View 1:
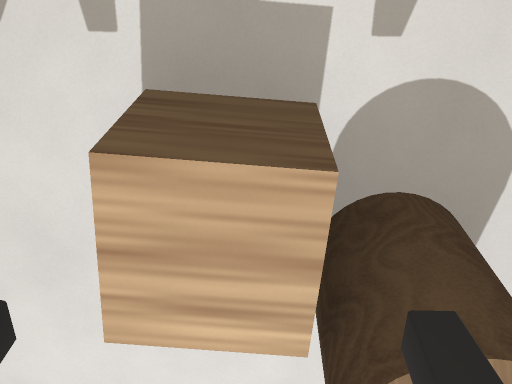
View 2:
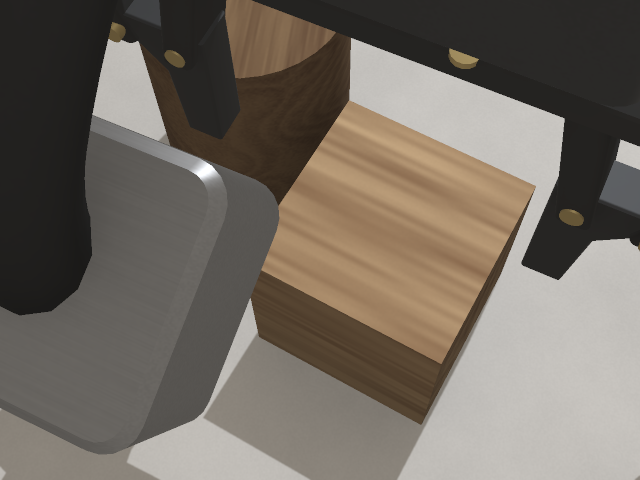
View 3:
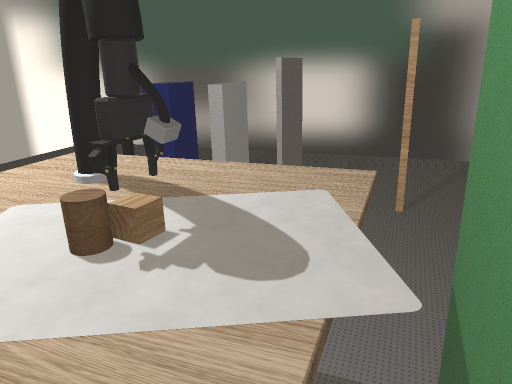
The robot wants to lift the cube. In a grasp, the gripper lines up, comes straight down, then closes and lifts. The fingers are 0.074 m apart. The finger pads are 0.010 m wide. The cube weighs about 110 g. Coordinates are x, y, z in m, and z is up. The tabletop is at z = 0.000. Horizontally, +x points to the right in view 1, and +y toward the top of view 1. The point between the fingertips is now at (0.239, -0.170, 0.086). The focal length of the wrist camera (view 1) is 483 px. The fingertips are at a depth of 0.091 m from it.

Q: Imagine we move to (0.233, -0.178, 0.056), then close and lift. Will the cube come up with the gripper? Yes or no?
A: No

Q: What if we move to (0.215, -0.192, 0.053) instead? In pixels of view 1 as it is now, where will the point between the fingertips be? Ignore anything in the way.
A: (135, 301)
